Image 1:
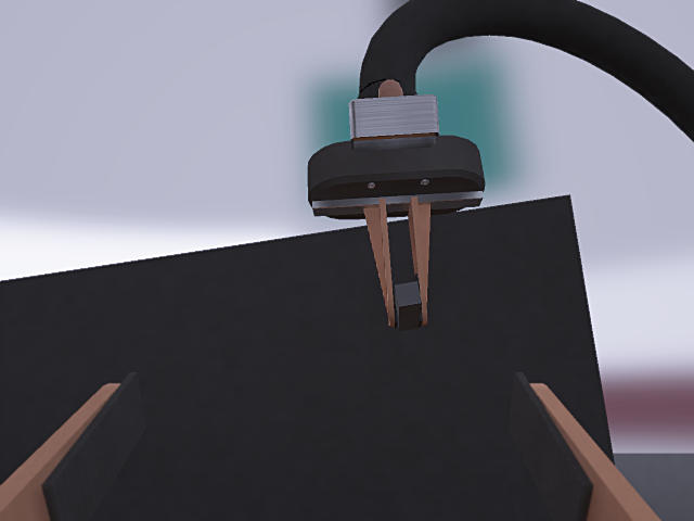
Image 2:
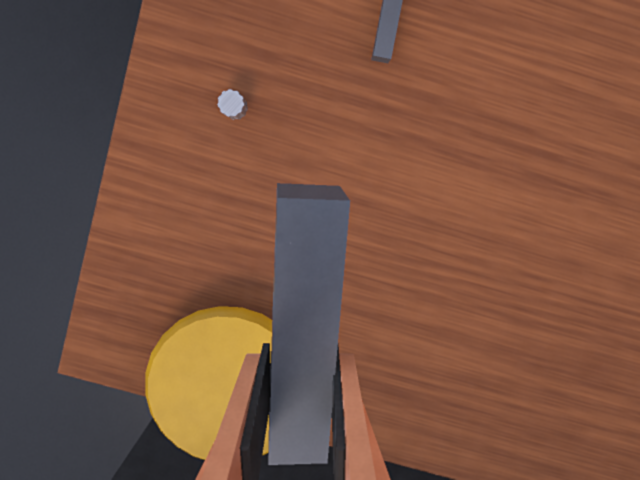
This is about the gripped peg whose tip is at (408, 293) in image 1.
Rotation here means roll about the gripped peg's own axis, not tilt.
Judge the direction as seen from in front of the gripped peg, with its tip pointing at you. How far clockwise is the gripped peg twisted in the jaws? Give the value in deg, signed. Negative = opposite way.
-6
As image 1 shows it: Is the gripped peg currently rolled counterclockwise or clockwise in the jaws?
Counterclockwise
